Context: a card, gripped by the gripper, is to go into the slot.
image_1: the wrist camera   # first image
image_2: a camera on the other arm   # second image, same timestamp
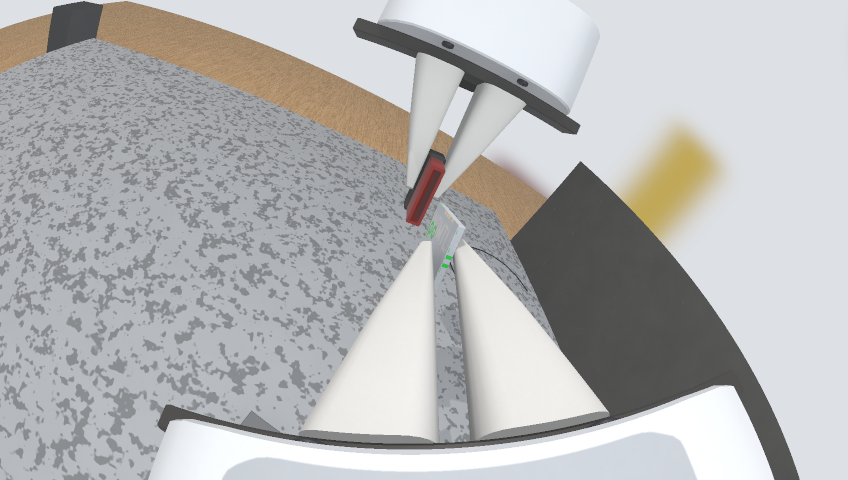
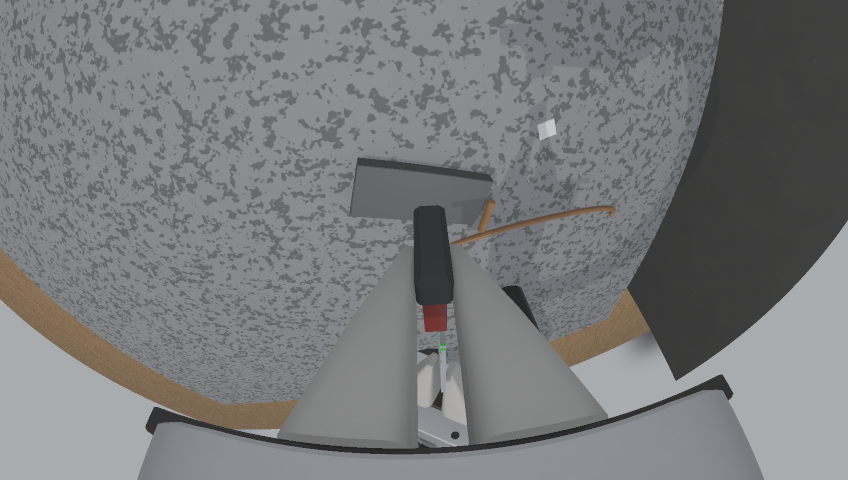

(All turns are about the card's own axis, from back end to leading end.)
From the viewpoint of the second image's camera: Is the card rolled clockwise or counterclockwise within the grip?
counterclockwise
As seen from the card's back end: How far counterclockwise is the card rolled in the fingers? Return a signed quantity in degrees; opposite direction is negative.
-27
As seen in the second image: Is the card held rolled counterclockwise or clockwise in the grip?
counterclockwise
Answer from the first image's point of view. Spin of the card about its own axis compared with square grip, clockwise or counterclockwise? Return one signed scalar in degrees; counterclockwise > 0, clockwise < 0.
-27
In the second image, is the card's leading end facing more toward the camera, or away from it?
toward
